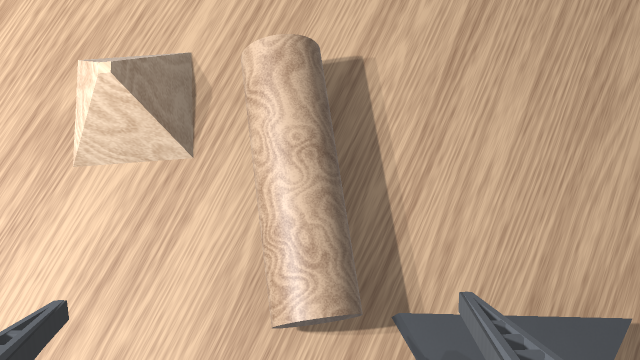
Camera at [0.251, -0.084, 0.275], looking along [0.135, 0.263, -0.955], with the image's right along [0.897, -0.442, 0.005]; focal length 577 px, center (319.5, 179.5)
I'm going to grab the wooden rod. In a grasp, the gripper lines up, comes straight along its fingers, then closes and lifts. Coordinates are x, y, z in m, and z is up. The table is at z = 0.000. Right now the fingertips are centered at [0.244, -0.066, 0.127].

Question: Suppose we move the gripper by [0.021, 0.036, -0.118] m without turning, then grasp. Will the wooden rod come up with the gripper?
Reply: Yes.

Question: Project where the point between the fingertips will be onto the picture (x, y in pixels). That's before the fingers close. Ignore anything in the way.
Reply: [296, 237]

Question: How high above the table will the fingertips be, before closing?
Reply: 0.009 m
